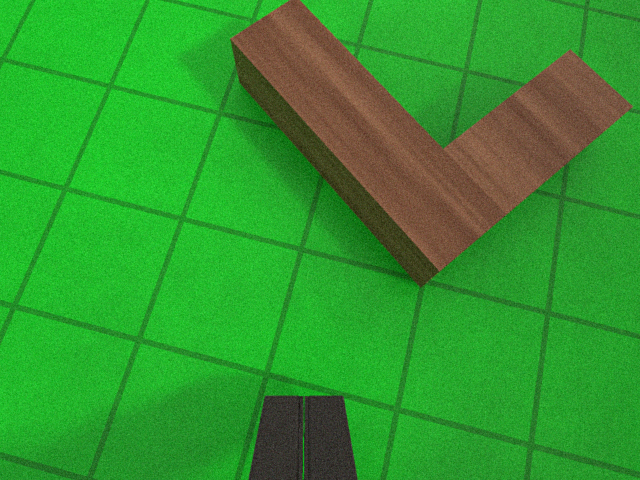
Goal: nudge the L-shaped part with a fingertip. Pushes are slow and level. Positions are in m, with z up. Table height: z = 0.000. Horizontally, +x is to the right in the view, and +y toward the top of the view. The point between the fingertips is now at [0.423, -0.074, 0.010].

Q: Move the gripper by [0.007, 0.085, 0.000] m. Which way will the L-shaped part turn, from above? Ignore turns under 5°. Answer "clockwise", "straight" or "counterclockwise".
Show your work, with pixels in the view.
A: The push goes from [303, 415] to [335, 59].
In the view, it goes mostly up.
The center of mass is at [419, 142].
The push's line passes left of the center of mass.
Pushing up, left of the center of mass, turns it clockwise.
Answer: clockwise

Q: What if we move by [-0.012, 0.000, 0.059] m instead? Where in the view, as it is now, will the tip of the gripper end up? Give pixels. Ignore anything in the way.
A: [180, 443]

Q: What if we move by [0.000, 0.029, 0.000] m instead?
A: [305, 276]
